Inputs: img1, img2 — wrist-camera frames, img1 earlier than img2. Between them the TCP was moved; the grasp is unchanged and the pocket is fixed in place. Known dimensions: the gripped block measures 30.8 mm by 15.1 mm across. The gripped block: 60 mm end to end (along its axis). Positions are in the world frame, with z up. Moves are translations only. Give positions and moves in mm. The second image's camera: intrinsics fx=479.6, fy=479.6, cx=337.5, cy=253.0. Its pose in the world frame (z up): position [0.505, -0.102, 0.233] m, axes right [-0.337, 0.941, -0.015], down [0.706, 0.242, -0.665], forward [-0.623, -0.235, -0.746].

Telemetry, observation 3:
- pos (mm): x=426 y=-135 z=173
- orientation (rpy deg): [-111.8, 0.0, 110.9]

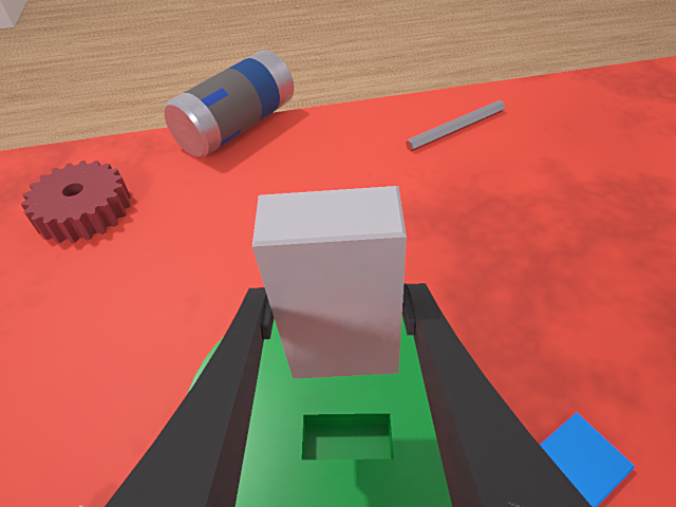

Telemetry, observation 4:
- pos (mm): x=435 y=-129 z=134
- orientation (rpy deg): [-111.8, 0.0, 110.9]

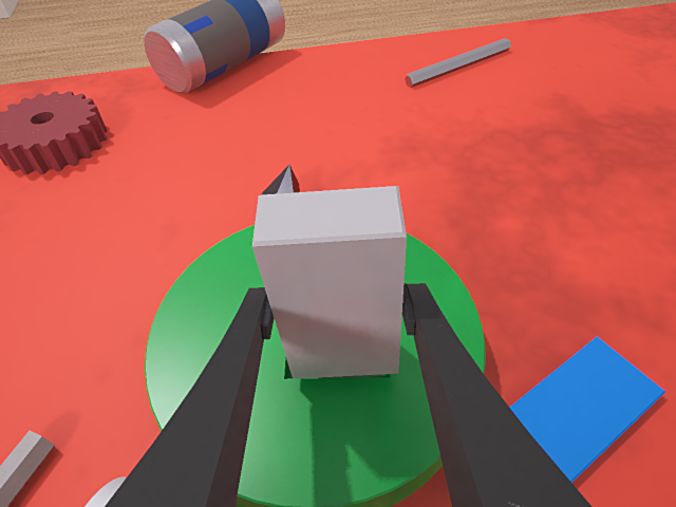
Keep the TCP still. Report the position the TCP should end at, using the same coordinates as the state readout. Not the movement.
x=435 y=-129 z=134
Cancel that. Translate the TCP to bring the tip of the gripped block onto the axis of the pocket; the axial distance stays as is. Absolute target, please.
x=433 y=-132 z=134
